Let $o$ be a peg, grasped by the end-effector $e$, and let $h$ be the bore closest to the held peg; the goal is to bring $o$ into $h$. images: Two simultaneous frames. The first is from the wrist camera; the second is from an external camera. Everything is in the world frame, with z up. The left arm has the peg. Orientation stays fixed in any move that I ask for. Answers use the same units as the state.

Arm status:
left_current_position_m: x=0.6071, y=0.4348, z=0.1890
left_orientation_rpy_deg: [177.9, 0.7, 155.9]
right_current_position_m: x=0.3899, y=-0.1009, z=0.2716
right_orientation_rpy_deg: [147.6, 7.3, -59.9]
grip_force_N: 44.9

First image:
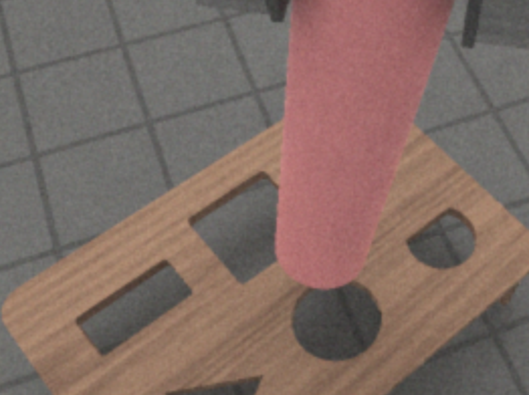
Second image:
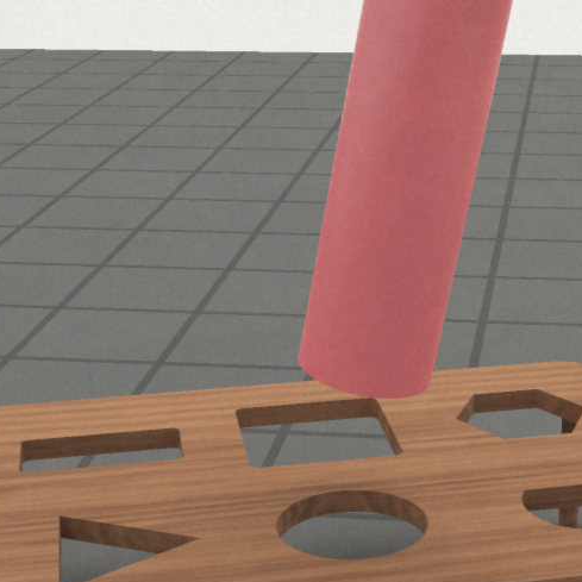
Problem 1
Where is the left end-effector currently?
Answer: x=0.6071, y=0.4348, z=0.1890
